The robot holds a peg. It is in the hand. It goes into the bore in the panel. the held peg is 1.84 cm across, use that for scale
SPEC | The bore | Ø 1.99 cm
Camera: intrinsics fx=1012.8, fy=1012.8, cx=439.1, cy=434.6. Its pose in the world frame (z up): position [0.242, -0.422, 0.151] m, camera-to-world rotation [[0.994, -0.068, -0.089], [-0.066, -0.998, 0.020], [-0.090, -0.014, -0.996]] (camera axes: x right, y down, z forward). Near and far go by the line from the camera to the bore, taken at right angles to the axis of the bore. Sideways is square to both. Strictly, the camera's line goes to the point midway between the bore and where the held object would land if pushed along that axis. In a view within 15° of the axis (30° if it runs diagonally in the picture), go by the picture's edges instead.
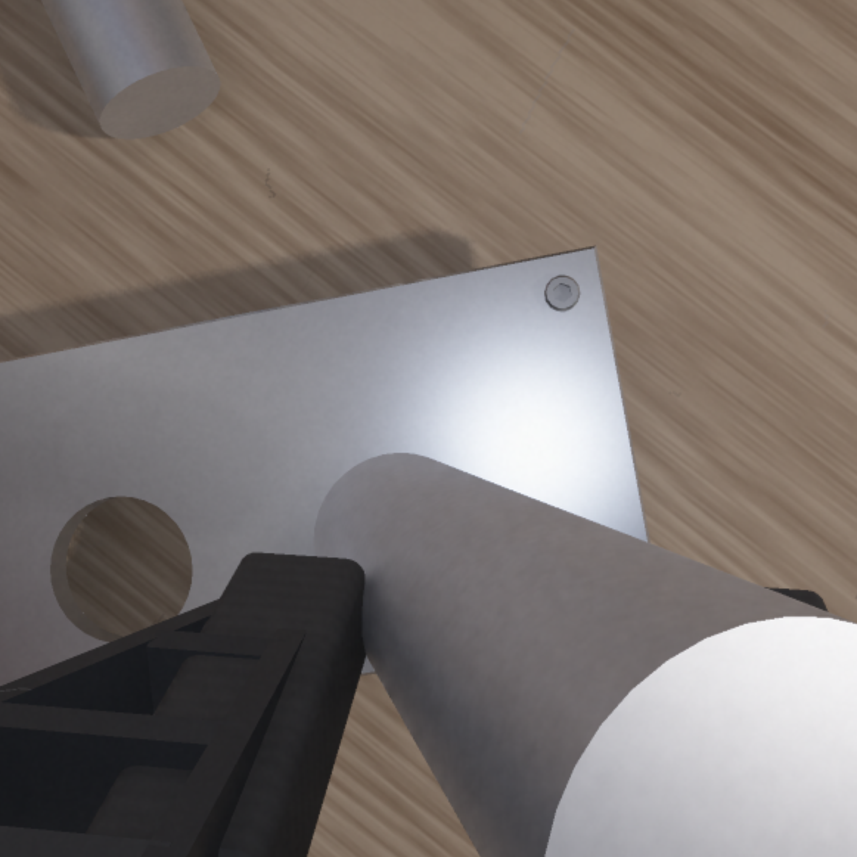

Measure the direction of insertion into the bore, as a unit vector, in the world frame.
[0.00, 0.00, -1.00]

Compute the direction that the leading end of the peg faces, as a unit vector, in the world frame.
[-0.31, 0.10, -0.95]

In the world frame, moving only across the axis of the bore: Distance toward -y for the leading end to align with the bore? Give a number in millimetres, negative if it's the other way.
4.0

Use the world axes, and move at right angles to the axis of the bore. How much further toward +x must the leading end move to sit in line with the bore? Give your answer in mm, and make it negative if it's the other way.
-41.4

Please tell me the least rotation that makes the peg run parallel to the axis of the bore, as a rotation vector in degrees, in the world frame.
[-6, -18, 0]

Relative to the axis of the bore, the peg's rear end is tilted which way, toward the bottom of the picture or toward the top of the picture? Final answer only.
down

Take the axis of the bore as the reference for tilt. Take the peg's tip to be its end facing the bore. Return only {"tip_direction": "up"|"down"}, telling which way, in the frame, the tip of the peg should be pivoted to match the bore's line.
{"tip_direction": "down"}

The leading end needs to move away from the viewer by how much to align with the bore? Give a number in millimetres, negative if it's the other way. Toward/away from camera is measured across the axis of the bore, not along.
40.8

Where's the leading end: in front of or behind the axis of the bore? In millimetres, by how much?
in front, 40.8 mm

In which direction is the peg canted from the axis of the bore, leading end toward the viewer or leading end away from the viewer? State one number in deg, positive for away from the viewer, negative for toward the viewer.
15.7

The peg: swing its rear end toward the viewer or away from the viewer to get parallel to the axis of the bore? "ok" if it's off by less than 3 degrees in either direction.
away

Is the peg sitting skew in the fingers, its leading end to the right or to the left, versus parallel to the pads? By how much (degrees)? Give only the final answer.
left, 18.5 degrees
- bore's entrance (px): (120, 569)
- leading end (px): (399, 538)
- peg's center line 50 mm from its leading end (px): (557, 673)
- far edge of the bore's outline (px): (54, 594)
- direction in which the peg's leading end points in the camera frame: [-0.23, -0.06, 0.97]
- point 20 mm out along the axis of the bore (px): (50, 590)
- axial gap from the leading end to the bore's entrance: 24.3 mm
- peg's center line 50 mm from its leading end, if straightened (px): (288, 613)
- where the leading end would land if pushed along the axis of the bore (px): (423, 521)
